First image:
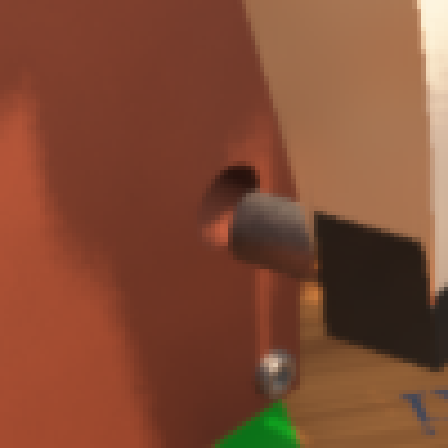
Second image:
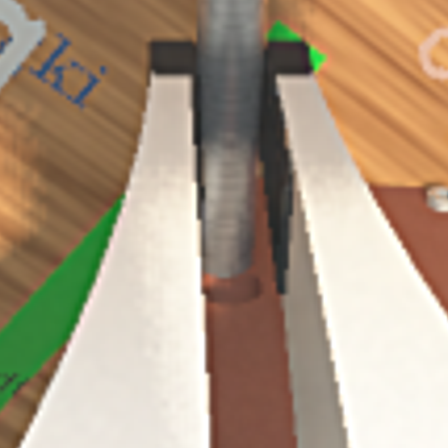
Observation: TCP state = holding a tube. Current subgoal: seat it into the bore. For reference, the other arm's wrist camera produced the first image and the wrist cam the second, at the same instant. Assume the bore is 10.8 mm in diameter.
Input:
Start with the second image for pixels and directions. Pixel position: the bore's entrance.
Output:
[223, 283]
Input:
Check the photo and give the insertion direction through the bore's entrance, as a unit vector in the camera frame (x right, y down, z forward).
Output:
[-0.09, 0.93, 0.35]
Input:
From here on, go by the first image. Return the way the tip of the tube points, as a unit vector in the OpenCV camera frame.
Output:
[-0.72, -0.23, 0.66]
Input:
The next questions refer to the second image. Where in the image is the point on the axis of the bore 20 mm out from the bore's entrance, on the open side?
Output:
[240, 155]
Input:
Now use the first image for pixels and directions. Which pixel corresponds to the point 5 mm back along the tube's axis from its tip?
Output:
[285, 236]
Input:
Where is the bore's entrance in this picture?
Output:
[228, 206]
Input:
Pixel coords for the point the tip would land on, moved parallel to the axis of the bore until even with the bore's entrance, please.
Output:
[230, 215]
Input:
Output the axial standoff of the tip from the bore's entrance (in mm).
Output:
3.3 mm
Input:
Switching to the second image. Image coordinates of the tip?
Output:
[223, 258]
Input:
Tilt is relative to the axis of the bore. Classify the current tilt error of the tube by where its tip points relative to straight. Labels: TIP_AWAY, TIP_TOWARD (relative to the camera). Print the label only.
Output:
TIP_AWAY
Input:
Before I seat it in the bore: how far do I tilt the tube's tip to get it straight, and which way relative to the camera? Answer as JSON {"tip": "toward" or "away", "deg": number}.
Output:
{"tip": "toward", "deg": 8.8}
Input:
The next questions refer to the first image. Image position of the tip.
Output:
[251, 226]
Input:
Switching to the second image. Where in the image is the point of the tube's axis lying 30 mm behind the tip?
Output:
[230, 71]
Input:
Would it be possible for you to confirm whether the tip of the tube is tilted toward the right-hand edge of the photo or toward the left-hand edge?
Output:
It is tilted toward the right-hand edge.
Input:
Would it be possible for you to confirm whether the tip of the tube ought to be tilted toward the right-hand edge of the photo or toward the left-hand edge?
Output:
It ought to be tilted toward the left-hand edge.
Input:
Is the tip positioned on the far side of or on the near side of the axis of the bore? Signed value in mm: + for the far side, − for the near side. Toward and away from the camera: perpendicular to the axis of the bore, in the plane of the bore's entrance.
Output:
1.4
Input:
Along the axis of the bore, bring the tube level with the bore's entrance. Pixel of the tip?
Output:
[220, 278]
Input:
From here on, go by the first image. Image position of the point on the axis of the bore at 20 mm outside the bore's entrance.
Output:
[360, 276]
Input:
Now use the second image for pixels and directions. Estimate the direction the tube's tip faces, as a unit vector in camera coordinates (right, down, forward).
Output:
[0.00, 0.88, 0.48]
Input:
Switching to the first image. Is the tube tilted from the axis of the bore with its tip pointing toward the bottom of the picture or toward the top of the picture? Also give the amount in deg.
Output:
Down, 9.4°
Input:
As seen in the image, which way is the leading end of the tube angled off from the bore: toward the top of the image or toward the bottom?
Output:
bottom
